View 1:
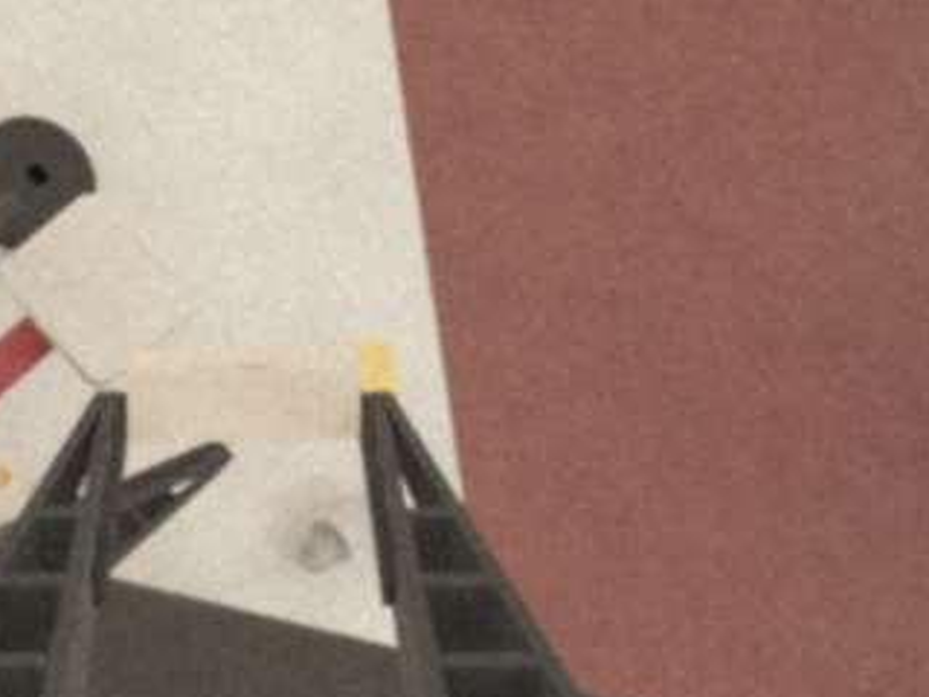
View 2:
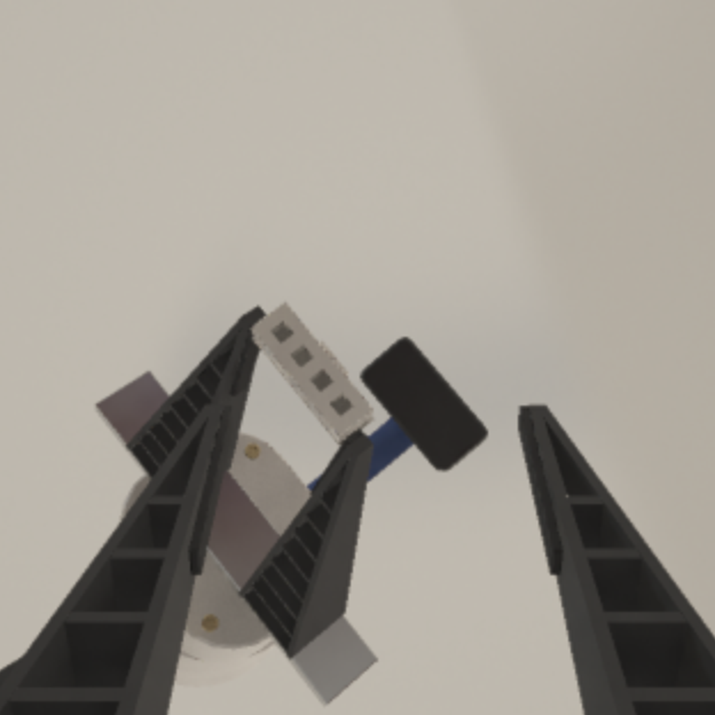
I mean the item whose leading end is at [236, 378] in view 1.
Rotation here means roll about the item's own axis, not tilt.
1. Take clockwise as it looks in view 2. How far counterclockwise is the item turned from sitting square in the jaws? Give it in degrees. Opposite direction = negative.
0
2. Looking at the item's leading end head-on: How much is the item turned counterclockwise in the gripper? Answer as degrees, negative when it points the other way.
0
